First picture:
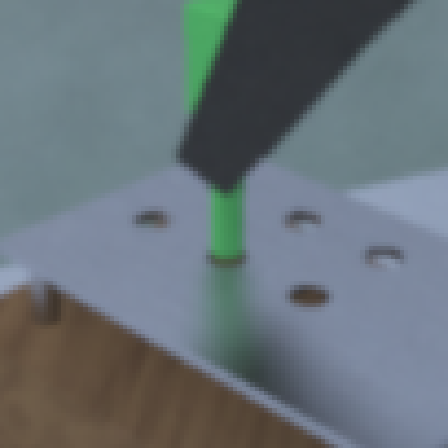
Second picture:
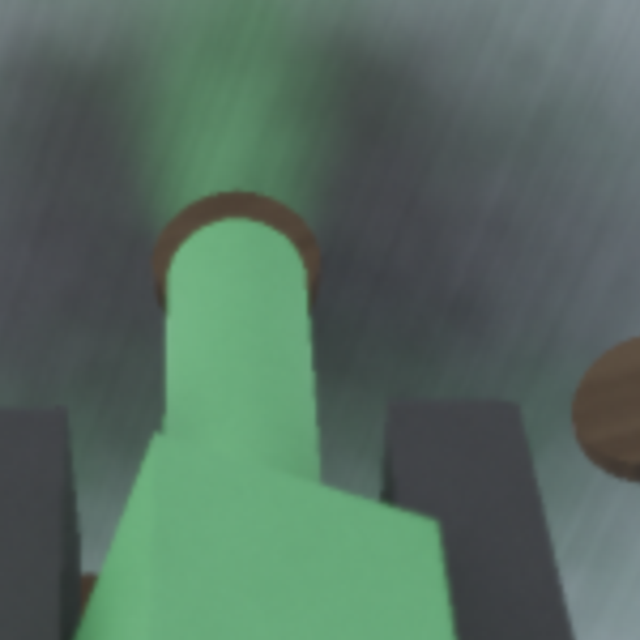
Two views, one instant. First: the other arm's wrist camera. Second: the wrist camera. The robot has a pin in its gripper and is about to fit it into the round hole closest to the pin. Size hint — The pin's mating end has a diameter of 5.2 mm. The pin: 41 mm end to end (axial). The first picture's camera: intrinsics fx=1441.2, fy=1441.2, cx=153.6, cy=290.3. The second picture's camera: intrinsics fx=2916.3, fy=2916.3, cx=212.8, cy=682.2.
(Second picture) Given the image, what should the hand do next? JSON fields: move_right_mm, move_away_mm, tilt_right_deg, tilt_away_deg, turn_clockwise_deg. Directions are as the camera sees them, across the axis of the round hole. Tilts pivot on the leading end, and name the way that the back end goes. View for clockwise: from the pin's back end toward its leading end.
{"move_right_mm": 0.0, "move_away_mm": 0.0, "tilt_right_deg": 0, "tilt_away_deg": 0, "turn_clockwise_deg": 0}
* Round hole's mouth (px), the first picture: [227, 256]
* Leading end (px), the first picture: [227, 252]
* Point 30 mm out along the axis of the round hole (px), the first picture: [228, 79]
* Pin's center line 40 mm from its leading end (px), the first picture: [229, 9]
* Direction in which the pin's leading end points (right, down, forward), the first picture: [0.02, 0.86, 0.51]
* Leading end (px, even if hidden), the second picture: [236, 278]
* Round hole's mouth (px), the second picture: [236, 271]
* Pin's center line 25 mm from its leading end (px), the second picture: [246, 610]
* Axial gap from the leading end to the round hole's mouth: 0.7 mm
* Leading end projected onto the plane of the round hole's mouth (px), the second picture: [236, 271]
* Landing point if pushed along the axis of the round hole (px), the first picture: [227, 256]
